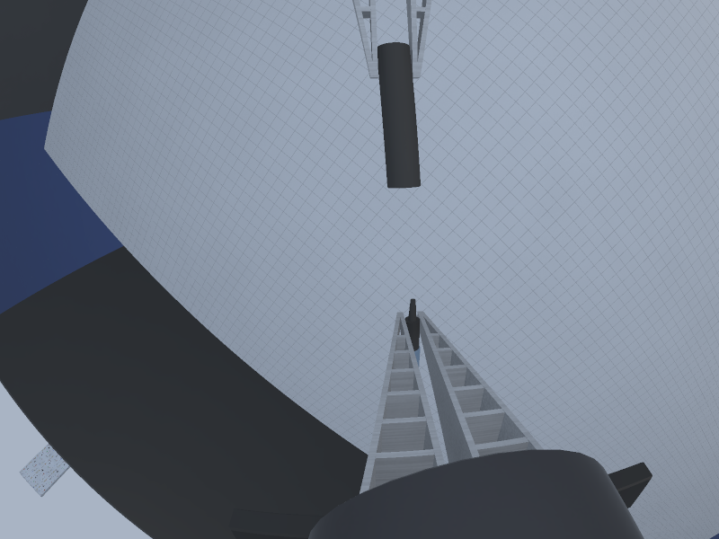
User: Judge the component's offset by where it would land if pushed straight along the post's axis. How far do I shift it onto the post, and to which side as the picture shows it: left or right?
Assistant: 4 mm to the right

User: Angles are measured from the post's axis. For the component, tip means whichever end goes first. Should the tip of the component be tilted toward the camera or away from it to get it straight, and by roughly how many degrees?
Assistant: Away from the camera, 7°

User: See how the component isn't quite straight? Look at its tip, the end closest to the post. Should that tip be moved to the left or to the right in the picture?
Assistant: Left

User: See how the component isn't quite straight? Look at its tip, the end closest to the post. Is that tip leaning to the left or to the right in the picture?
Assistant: Right

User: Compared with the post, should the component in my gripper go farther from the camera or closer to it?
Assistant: It should go farther from the camera.
